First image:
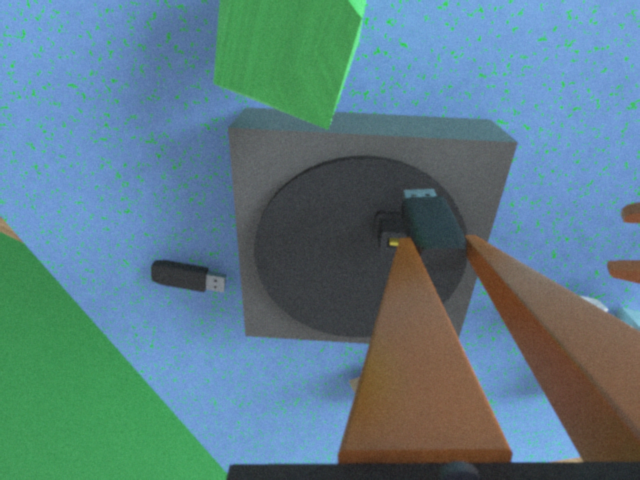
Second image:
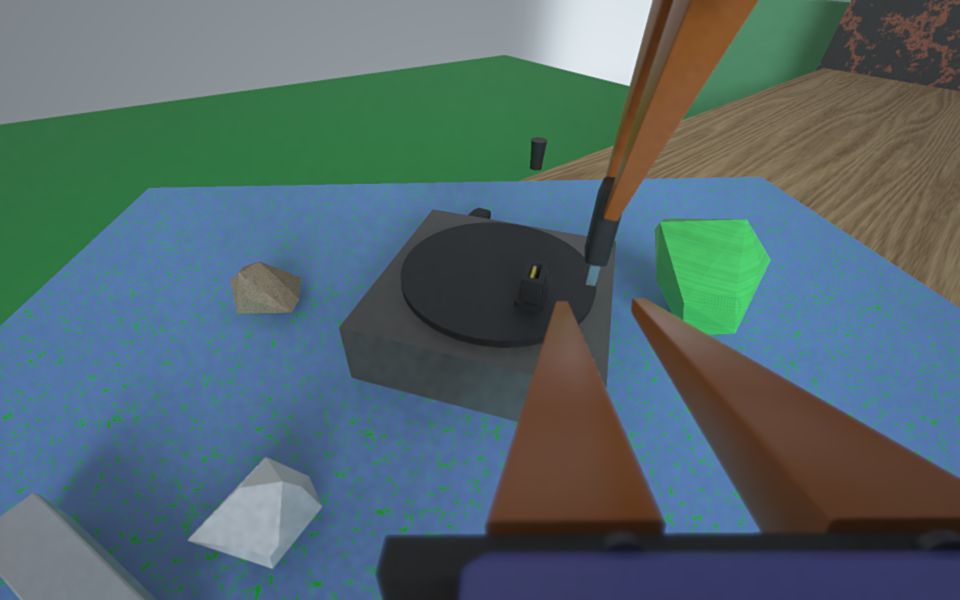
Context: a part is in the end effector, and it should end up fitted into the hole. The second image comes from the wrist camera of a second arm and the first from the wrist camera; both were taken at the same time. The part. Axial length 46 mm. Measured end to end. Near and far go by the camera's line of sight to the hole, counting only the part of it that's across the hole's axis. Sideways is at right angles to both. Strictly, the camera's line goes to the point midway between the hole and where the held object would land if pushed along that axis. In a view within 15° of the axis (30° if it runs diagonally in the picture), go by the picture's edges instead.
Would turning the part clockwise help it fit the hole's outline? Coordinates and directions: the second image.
Yes.
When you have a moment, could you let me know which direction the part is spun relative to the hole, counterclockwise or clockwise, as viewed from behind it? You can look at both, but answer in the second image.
Counterclockwise
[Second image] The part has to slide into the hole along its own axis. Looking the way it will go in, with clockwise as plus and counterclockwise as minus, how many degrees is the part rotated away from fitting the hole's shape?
-6°
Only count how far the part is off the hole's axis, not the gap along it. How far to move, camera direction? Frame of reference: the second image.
2.8 mm away from the camera.
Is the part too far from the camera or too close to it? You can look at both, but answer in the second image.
Too close to the camera, by 2.8 mm.
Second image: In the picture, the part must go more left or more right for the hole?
More left
